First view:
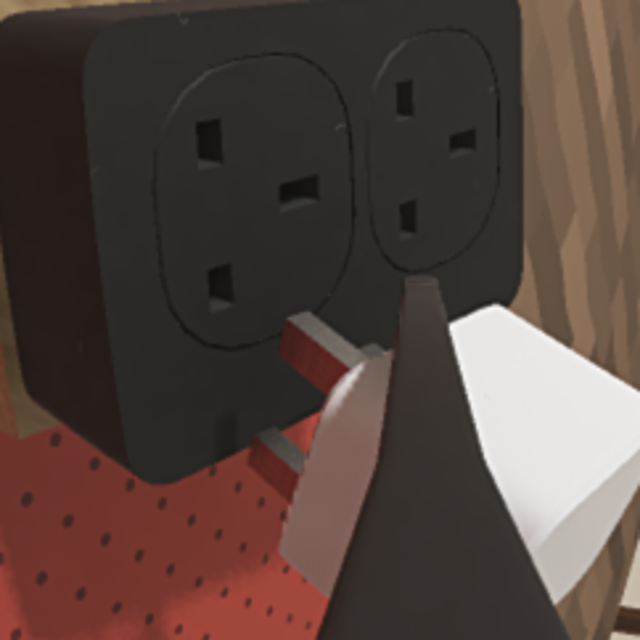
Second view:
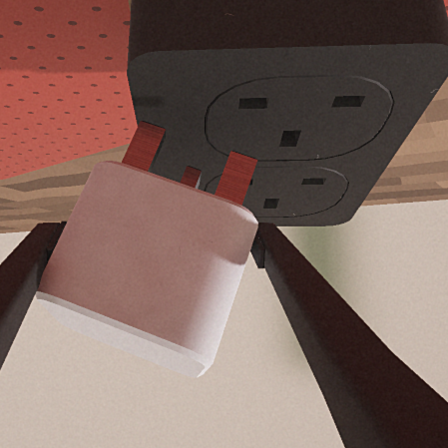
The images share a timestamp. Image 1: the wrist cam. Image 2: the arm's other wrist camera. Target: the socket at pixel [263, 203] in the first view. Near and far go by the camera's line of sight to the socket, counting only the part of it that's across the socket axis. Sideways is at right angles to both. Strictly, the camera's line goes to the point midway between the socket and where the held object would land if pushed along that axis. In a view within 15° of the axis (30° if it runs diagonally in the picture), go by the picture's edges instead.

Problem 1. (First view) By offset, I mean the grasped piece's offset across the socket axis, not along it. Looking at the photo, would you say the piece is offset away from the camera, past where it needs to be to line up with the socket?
Yes
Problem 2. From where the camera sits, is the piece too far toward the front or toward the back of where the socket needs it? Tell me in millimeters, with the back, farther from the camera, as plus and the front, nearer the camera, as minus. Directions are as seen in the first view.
+12.1 mm
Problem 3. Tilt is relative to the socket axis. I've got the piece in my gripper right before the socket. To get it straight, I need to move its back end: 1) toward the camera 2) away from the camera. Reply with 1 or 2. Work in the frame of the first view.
1
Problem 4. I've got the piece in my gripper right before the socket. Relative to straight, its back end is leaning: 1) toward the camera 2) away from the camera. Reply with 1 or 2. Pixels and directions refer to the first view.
2
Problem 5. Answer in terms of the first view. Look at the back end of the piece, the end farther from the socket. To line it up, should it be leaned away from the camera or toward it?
Toward it
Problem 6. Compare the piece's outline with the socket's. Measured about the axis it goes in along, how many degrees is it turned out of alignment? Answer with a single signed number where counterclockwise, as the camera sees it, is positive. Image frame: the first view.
-4 degrees
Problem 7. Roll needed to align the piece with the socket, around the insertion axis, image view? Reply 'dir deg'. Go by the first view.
ccw 4
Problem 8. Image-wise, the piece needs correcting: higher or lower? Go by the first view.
Higher
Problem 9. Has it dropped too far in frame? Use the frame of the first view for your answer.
Yes
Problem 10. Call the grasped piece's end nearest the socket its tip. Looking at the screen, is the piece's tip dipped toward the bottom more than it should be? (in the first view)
No
